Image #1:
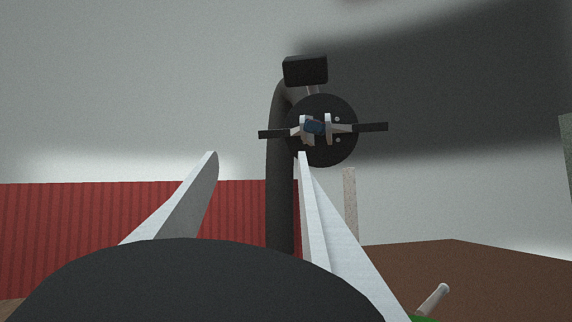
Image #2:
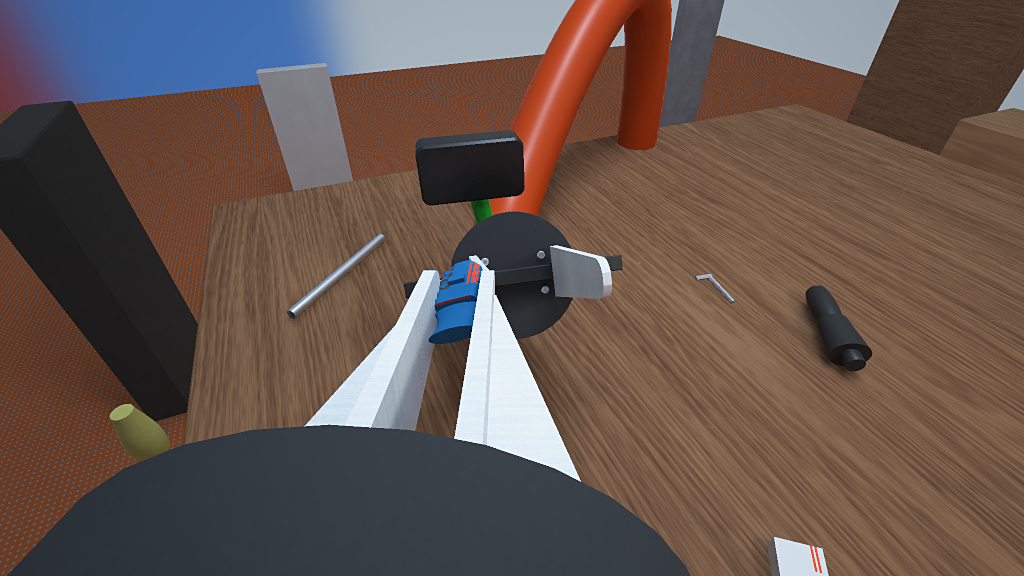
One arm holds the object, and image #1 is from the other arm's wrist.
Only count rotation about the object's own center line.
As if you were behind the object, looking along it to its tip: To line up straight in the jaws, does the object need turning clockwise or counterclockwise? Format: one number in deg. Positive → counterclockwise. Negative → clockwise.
-16
